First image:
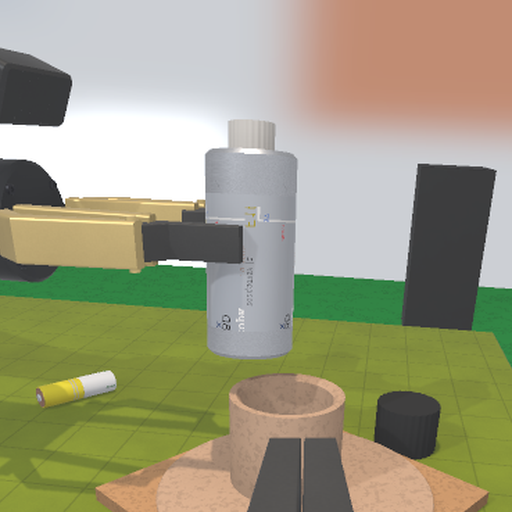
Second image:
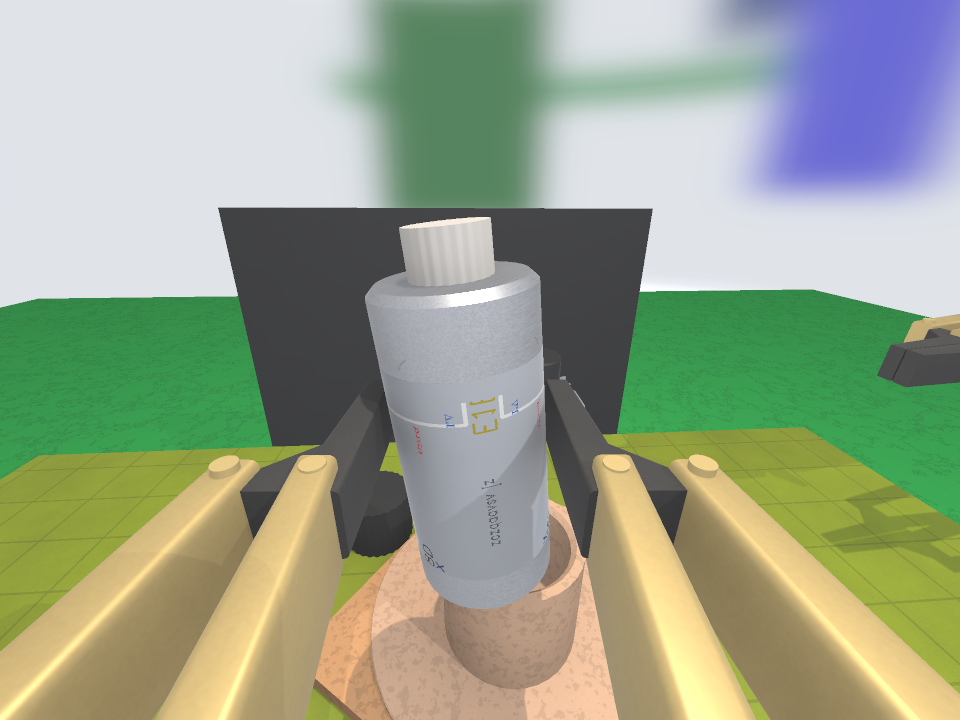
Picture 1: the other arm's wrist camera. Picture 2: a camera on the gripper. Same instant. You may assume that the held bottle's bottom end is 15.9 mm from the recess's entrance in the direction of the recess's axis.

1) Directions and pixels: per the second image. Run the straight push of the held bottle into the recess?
Not yet. Tilt the held bottle's back end 5.8° right, pivoting on its lower end. Shift the held bottle 9.3 mm right and 22.8 mm to the far side. Then push it straight in.
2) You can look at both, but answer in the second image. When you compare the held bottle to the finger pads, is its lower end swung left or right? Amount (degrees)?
right, 5.9°
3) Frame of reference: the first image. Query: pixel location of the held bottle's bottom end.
(250,350)
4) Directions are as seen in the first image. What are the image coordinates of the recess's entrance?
(287,393)
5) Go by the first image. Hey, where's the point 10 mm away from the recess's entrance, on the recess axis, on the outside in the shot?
(288,374)
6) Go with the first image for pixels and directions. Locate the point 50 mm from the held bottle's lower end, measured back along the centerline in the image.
(250,245)
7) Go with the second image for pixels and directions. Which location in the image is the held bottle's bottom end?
(486,552)
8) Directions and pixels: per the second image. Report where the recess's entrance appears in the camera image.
(512,536)
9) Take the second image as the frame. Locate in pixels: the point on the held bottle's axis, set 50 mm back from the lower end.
(469,421)
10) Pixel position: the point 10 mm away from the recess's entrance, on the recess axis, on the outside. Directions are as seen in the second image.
(513,517)
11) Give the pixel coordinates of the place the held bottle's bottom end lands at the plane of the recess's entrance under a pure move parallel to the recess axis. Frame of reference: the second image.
(485,586)
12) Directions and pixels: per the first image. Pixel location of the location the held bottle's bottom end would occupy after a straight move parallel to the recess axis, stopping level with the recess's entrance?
(250,380)
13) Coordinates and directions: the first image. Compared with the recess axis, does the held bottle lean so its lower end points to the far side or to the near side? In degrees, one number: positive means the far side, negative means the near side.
-6.0
